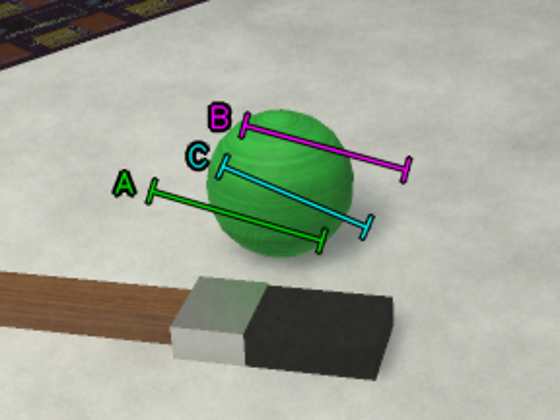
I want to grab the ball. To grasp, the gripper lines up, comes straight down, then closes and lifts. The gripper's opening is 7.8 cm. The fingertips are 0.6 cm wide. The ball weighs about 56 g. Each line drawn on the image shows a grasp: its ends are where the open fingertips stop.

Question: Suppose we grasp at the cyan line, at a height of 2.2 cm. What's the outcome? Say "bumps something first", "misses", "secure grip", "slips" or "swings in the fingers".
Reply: secure grip
